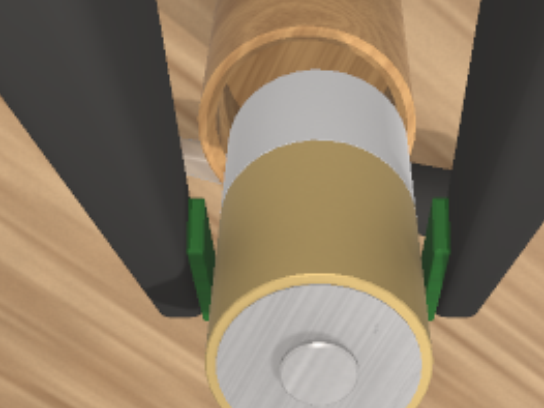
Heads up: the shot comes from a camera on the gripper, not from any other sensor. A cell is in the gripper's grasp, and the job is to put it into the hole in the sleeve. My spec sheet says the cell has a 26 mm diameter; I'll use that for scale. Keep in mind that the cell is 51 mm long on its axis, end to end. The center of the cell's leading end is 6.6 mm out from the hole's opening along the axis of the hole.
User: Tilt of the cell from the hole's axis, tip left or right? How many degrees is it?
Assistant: 0 deg
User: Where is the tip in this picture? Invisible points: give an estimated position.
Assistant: (318, 150)
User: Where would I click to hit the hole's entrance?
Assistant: (306, 129)
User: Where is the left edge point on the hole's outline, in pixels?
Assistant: (215, 128)
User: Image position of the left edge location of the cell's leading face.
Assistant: (228, 150)
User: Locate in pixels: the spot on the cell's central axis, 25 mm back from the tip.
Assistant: (318, 246)
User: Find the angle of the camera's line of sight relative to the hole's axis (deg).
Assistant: 29 deg
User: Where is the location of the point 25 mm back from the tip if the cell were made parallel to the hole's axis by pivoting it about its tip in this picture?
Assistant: (317, 247)
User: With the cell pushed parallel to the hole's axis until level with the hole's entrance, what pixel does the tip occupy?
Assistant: (318, 128)
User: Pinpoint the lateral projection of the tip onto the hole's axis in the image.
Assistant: (306, 151)
